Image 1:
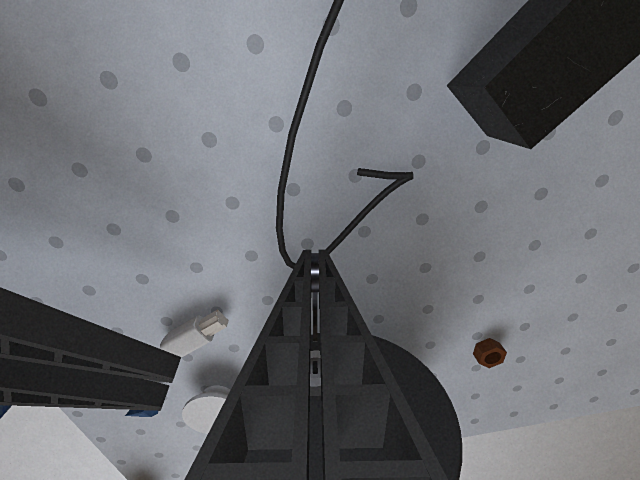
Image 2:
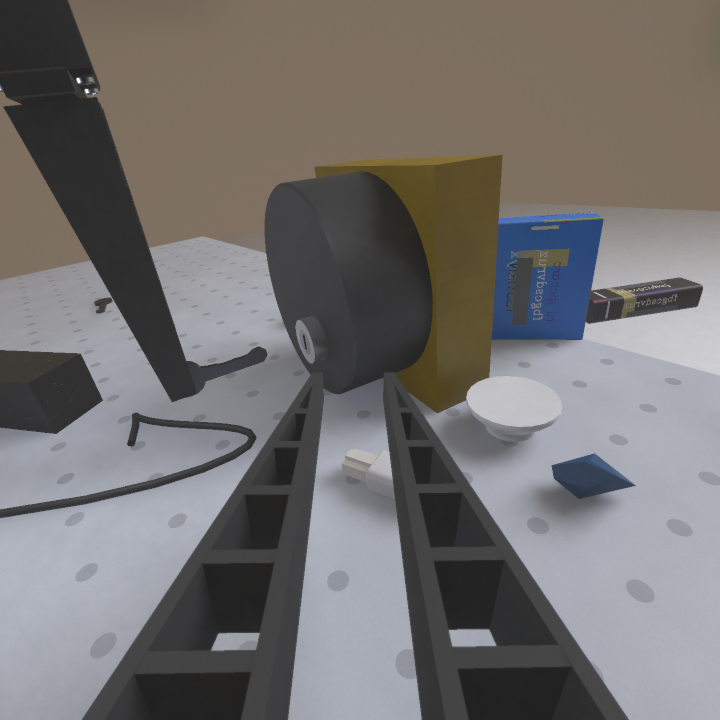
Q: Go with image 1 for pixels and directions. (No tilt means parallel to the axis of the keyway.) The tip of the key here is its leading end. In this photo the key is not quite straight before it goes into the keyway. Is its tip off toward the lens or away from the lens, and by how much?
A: Toward the lens, 2°
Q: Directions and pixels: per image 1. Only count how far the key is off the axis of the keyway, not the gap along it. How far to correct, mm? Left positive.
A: 1.2 mm
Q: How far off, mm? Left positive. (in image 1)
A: -1.2 mm
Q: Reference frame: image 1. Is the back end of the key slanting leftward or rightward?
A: It slants rightward.
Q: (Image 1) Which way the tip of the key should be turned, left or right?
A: It should be turned to the right.
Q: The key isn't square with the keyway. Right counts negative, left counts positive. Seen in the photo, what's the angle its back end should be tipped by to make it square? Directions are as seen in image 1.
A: 3°
